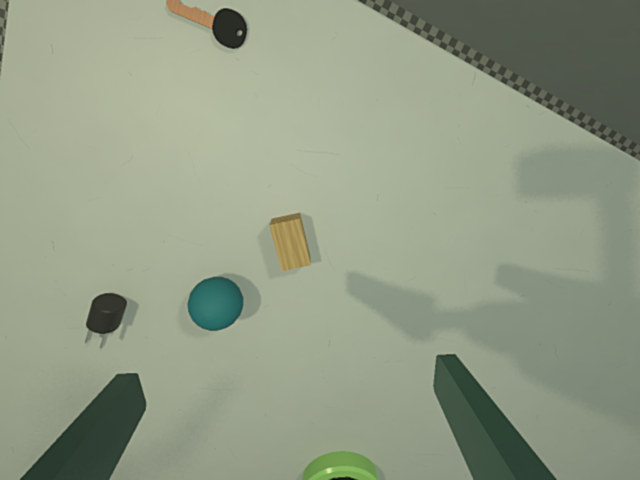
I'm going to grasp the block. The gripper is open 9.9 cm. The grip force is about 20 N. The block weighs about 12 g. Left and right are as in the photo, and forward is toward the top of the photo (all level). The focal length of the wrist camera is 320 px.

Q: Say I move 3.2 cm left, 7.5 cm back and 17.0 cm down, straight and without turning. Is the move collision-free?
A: No

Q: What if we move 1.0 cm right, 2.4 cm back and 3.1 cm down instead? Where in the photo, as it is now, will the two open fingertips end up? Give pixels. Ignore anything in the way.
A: (207, 376) and (424, 363)

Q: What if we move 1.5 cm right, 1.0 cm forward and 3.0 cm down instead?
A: (210, 313) and (446, 300)
